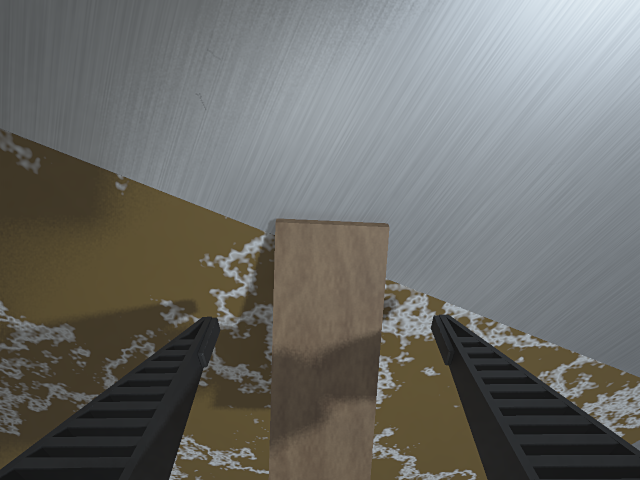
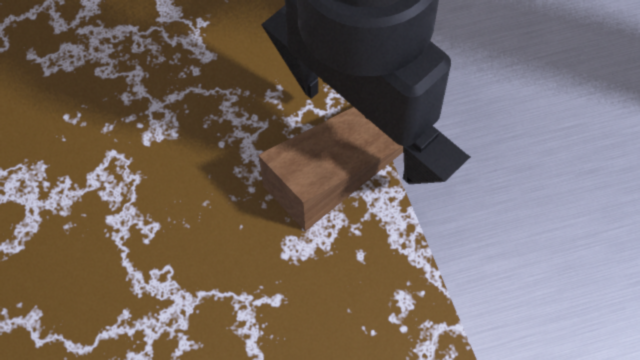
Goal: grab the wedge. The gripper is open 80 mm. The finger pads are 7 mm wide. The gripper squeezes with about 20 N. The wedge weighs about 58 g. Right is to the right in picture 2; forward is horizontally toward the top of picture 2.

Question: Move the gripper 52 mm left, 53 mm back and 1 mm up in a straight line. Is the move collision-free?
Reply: Yes.
